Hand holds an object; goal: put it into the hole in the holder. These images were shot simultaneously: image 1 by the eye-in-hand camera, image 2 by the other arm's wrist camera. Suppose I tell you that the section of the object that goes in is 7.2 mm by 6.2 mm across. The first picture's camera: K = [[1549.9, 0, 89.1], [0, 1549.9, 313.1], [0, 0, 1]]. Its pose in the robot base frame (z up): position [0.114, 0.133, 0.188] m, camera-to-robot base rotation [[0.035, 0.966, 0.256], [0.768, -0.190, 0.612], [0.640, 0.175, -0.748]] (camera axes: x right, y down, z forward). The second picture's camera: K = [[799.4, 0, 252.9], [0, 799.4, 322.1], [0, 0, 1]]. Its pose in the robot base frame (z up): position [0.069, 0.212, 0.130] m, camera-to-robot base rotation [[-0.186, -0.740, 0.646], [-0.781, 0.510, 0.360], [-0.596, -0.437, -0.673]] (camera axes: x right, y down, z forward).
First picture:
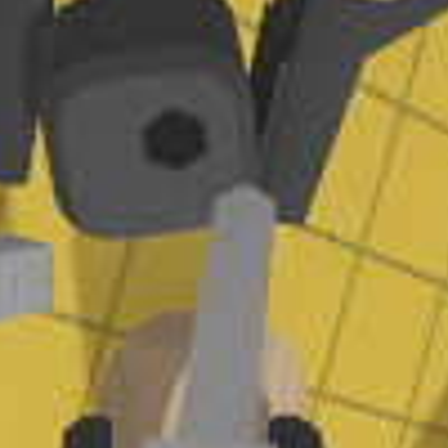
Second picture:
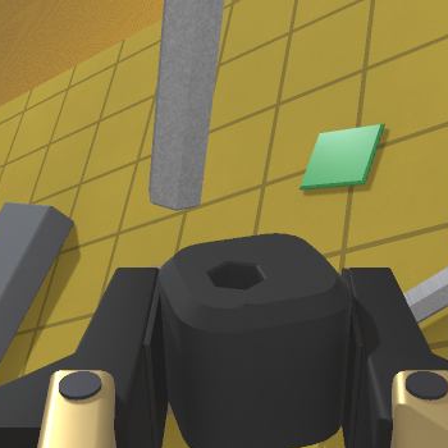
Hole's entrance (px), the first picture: [174, 140]
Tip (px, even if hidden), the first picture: [245, 213]
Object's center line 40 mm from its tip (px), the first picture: [218, 422]
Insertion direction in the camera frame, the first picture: [0.00, -0.52, 0.85]
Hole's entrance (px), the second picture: [236, 274]
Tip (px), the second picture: [173, 200]
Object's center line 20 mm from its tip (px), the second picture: [190, 36]
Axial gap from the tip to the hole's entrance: 9 mm
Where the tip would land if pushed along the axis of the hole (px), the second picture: [177, 264]
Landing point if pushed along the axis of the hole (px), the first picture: [238, 174]
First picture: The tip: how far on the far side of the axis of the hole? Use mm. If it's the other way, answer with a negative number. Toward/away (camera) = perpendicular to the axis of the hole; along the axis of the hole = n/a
5
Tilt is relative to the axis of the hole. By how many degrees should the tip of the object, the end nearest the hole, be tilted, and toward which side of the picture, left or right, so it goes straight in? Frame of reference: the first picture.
8° to the left
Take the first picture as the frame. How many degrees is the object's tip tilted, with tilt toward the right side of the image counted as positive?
8°
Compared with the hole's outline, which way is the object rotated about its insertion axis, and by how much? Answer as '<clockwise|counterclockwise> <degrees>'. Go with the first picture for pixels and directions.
clockwise 9
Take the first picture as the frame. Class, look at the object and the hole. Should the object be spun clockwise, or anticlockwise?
anticlockwise
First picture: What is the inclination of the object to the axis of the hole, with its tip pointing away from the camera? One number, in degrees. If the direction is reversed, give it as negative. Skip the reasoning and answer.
4
